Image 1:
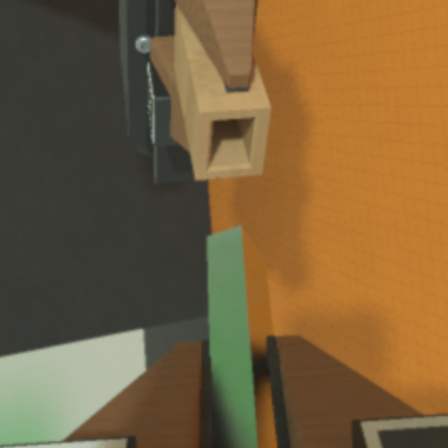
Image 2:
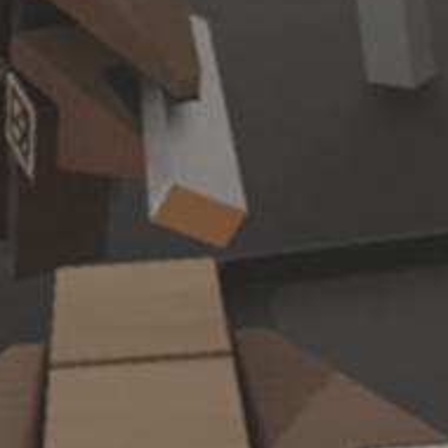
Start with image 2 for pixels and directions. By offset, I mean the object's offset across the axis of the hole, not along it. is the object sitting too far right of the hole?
yes
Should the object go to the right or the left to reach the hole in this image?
The left
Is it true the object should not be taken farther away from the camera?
No
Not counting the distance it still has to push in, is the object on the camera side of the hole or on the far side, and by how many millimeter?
On the camera side, 1.2 mm.
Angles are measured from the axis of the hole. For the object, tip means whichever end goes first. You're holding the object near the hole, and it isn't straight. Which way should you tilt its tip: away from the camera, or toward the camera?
toward
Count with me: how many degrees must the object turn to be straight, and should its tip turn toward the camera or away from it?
7.5 degrees, toward the camera.
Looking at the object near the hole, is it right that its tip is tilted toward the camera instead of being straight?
No
